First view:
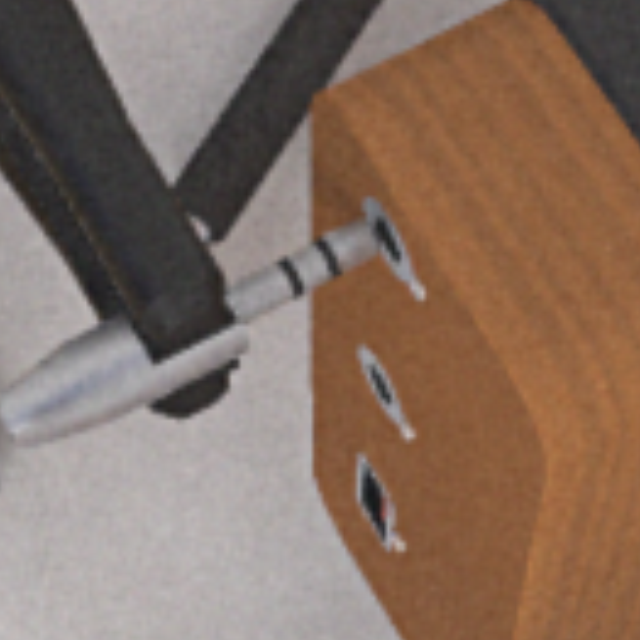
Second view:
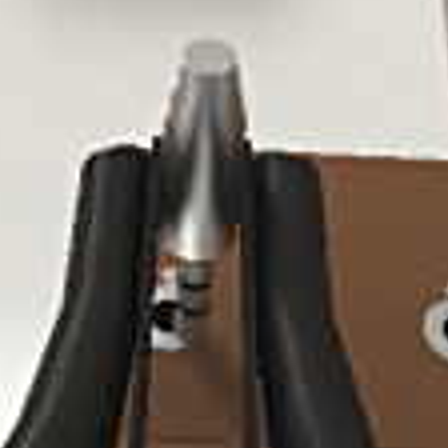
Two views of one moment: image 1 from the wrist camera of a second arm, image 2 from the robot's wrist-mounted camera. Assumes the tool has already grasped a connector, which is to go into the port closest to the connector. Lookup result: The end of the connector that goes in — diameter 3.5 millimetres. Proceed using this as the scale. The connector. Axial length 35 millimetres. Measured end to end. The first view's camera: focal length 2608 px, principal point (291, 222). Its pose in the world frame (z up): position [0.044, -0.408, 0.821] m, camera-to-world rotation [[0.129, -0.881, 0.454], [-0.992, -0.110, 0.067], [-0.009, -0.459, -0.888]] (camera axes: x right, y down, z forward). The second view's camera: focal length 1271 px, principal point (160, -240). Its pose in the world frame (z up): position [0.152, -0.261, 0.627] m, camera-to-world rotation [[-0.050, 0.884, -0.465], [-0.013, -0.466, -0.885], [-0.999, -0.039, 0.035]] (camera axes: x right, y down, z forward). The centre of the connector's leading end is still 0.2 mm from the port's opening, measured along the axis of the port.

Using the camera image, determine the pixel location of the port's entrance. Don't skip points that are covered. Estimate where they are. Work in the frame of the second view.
(170, 316)
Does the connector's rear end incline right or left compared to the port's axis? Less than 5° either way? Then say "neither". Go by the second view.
neither
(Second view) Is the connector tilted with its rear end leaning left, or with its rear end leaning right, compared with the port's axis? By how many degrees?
1° right
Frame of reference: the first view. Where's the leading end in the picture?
(374, 233)
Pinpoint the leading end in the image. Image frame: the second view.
(191, 333)
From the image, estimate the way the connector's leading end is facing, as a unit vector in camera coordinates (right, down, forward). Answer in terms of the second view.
[-0.04, 0.90, 0.43]
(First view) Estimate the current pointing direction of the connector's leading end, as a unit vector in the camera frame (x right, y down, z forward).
[0.87, -0.45, 0.20]
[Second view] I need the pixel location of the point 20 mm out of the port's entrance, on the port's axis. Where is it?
(175, 165)
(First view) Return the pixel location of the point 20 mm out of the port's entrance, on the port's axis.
(175, 348)
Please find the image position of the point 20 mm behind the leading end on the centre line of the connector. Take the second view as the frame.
(201, 181)
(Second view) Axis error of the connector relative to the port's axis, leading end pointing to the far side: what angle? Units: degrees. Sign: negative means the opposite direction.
0
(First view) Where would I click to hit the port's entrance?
(388, 239)
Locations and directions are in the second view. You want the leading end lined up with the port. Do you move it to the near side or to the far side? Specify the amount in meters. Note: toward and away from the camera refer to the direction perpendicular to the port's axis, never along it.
0.0020 m to the far side
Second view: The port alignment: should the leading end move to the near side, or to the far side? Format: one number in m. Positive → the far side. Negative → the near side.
0.0020
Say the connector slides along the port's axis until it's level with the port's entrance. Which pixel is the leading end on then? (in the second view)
(191, 334)
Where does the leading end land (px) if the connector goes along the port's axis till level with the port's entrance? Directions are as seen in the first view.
(375, 232)
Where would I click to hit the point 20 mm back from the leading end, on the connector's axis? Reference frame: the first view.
(163, 343)
